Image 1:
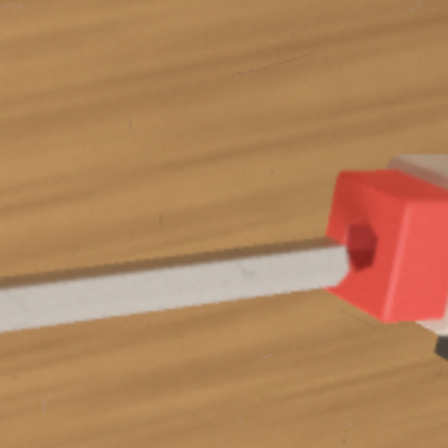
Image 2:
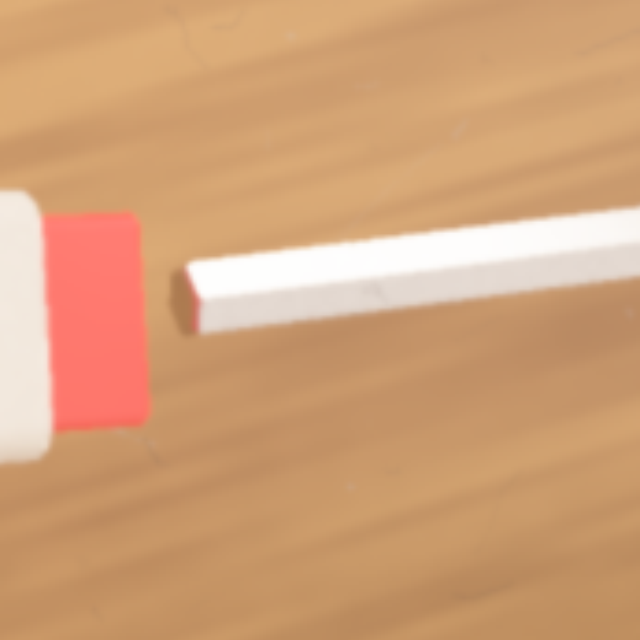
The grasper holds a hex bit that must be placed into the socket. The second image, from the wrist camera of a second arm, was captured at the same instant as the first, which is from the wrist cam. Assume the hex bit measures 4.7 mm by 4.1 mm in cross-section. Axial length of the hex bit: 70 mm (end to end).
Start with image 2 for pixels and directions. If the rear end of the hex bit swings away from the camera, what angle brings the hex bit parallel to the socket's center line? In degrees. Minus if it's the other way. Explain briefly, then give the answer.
Tip at (181, 301)
20 mm back along its center line: (489, 262)
If it were straight, that would be at (478, 284)
The difference has a component of 13.5 px towards the camera
At about 9.69 px/mm, that's 13.5 / 9.69 = 1.4 mm
Its rear end leans asin(1.4 / 20) = 4° that way, so its tip points away from the camera
So: 4
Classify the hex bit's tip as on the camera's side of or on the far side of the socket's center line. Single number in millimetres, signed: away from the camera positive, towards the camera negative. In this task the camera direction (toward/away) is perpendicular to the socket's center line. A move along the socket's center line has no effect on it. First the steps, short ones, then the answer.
Image 2: tip at (181, 301), socket at (105, 319)
Image 1: tip at (335, 260), socket at (359, 244)
Let g be the gap along the axis, d the offset away from image 2's camera, and s the offset downward in image 2
s ≈ -0.8 mm
In image 2 it looks 4.5 mm out along the axis: 0.91 g - 0.41 d = 4.5
In image 1 it looks 2.1 mm out along the axis: 0.8 g + 0.56 d - 0.2 s = 2.1
Solving: g = 4.0 mm, d = -2.2 mm
So: -2.2
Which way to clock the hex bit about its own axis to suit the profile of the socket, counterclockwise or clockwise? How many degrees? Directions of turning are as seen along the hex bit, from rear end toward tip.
clockwise, 24°
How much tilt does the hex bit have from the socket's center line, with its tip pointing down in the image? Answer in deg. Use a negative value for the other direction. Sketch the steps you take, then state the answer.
Tip at (181, 301)
20 mm back along its center line: (489, 262)
If it were straight, that would be at (478, 284)
The difference has a component of 21.2 px up in the image
At about 16.22 px/mm, that's 21.2 / 16.22 = 1.3 mm
Its rear end leans asin(1.3 / 20) = 4° that way, so its tip points down in the image
So: 4
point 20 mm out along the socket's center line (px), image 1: (176, 249)
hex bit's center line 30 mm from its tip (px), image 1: (55, 297)
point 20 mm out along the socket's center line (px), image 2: (402, 301)
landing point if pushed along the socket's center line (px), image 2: (119, 305)
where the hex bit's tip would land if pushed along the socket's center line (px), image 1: (371, 259)
